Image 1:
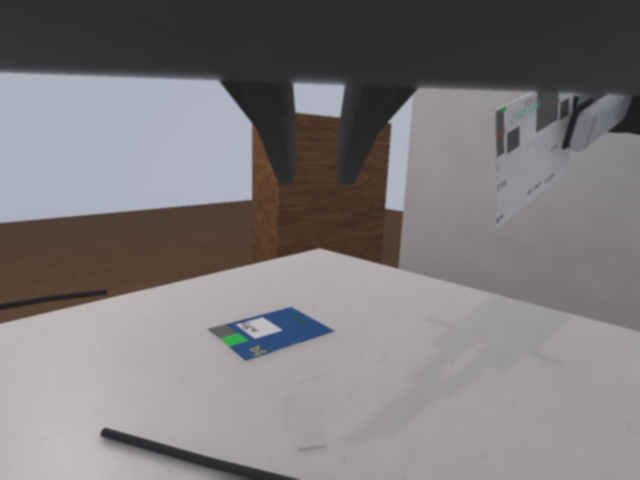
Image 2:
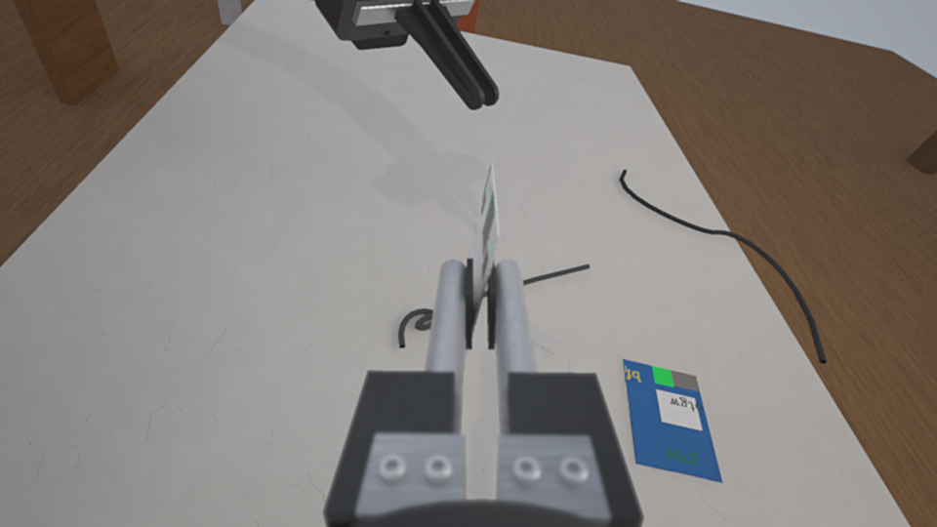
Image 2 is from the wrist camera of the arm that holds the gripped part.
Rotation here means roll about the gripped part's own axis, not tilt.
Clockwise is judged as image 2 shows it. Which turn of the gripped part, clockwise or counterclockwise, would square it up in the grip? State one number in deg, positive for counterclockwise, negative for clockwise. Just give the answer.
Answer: 12.6
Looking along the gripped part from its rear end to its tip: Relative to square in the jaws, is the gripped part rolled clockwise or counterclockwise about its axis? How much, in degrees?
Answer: clockwise, 12.6°
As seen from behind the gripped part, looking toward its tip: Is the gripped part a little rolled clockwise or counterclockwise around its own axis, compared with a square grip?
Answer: clockwise
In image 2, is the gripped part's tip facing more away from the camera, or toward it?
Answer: away
